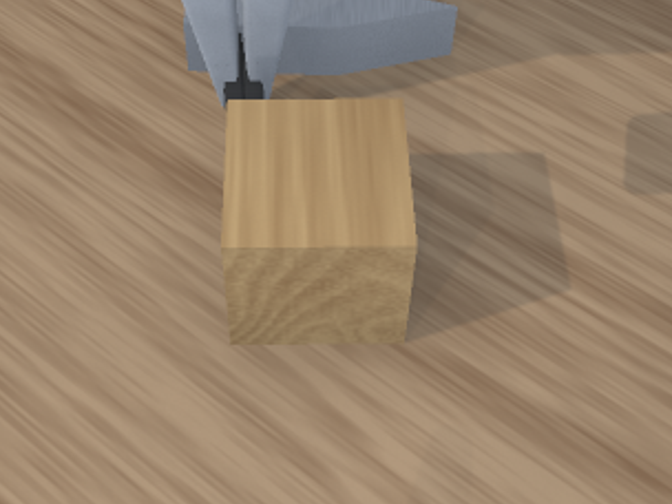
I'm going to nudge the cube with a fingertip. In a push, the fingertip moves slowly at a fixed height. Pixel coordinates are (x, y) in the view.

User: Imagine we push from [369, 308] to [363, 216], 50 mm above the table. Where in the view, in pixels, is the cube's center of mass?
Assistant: [316, 222]

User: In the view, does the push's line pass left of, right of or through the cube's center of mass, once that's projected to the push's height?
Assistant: Right of it

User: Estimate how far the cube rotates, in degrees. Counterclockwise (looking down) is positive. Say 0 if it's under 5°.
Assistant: 10
